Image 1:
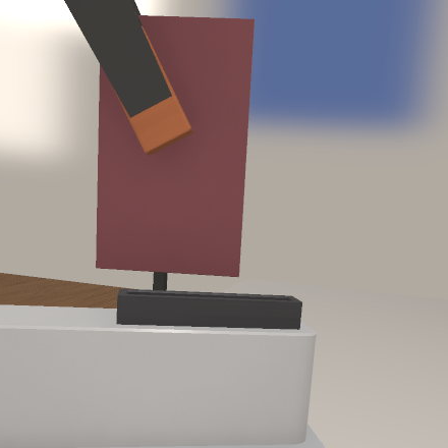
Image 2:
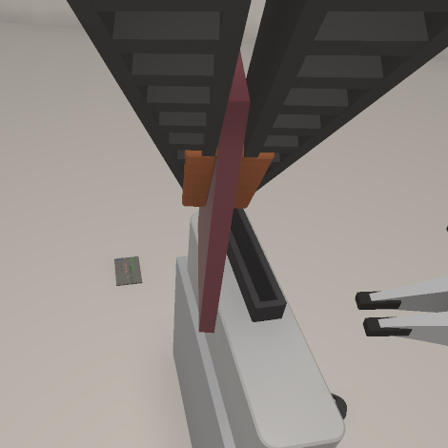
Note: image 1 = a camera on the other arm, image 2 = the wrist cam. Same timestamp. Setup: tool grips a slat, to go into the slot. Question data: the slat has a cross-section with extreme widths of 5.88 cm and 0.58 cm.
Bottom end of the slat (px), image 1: (168, 271)
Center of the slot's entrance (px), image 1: (211, 295)
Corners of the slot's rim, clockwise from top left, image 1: (128, 290), (286, 297), (292, 300), (127, 294)
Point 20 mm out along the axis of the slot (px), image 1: (214, 241)
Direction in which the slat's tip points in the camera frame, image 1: [-0.06, 0.99, 0.13]
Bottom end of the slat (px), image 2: (205, 271)
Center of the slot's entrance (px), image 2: (246, 247)
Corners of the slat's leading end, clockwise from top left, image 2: (197, 223), (209, 223), (214, 333), (198, 332)
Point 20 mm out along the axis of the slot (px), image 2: (252, 216)
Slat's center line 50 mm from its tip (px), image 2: (214, 182)
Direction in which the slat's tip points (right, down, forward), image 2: [0.03, 0.74, 0.67]
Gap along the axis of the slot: 4.8 mm
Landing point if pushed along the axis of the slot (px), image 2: (204, 278)
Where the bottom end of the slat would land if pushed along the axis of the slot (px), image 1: (167, 283)
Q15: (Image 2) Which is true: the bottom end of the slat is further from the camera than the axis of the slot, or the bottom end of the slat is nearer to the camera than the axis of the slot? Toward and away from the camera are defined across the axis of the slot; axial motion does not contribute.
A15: Nearer
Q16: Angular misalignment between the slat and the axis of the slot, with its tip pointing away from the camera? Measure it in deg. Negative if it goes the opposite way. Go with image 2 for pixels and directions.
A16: +0.9
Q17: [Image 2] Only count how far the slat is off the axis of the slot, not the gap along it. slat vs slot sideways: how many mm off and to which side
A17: 16.4 mm, left
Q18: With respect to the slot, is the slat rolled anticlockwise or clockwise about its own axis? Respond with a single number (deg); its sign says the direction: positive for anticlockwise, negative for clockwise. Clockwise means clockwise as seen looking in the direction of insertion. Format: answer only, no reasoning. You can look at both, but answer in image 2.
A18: -12.7
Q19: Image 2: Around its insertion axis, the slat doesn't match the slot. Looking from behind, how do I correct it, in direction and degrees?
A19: Counter-clockwise by 12.7°
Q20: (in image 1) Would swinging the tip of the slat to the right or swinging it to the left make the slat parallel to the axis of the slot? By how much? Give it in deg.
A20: Left, 0.9°
